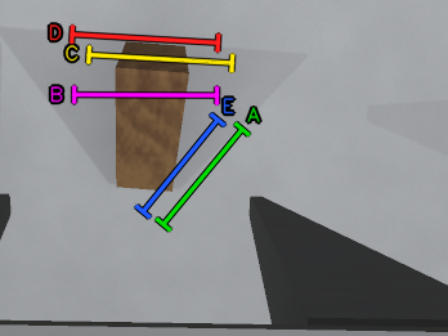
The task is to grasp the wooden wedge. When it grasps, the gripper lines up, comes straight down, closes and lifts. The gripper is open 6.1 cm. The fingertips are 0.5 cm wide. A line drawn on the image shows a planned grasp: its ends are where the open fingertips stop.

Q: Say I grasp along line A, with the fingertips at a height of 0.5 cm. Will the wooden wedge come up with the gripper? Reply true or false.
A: false
